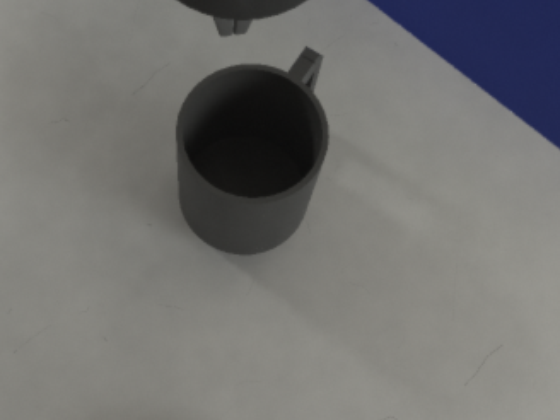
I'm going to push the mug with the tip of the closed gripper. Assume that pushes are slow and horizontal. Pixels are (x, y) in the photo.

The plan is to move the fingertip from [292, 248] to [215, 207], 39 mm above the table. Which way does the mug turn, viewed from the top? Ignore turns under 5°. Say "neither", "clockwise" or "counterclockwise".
clockwise
